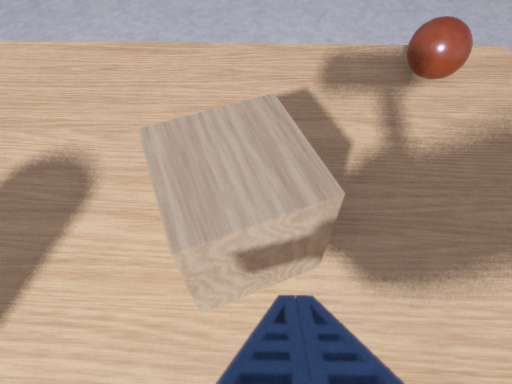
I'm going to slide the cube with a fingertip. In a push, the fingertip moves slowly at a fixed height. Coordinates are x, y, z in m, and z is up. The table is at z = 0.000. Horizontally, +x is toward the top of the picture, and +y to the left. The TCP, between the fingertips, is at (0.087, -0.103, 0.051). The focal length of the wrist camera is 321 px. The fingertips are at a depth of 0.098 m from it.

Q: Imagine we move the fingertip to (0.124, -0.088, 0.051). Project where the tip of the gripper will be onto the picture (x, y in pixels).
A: (247, 206)

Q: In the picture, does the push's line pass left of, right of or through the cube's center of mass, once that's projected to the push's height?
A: Through it

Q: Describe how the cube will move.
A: It slides along with almost no turn.
